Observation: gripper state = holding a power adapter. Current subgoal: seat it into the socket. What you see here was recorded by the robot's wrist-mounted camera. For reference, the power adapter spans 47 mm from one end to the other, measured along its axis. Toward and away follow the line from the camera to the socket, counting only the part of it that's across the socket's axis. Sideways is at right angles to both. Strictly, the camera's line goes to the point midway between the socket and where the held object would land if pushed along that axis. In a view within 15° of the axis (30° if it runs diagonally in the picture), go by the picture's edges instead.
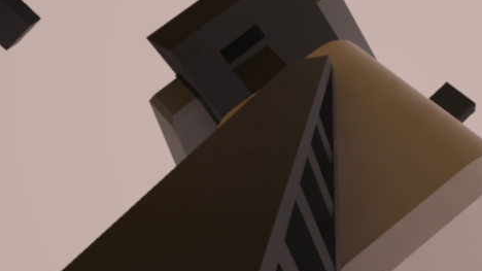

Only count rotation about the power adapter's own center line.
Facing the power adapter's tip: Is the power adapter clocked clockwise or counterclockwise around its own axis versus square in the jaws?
Clockwise
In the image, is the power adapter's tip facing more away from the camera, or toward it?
Away
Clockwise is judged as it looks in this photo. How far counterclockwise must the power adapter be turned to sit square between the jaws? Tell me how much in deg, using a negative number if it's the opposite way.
-9.9
